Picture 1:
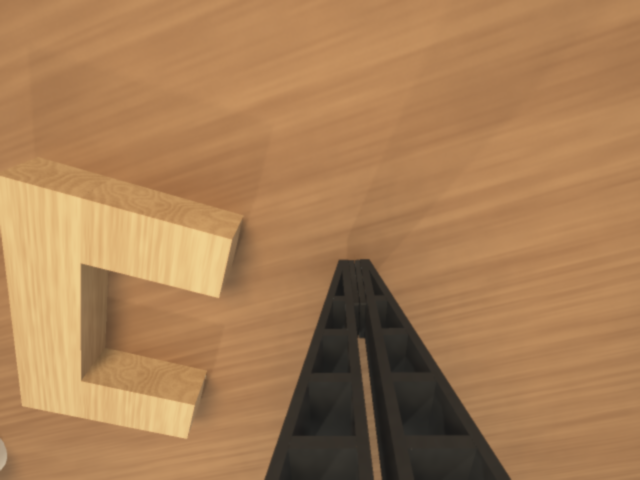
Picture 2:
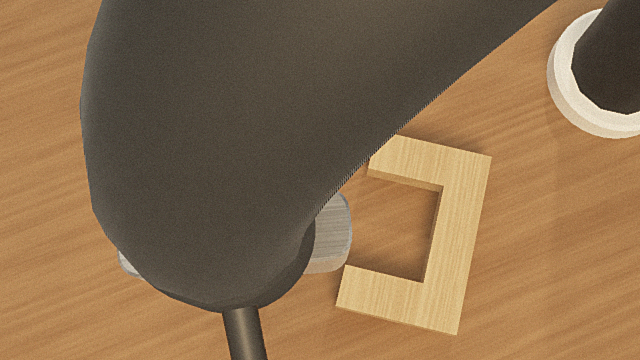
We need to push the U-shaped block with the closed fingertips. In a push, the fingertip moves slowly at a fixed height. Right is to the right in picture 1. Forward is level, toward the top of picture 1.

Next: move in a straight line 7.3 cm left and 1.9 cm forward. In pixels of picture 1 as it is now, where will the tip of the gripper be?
(172, 233)

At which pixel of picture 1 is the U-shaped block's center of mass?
(105, 314)

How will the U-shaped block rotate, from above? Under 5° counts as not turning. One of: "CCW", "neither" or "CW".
CCW

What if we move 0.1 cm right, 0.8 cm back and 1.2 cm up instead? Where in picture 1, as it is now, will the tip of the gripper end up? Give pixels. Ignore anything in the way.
(357, 308)

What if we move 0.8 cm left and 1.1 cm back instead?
(334, 297)

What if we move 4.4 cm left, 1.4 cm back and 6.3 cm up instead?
(211, 438)

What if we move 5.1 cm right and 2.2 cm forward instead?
(486, 230)
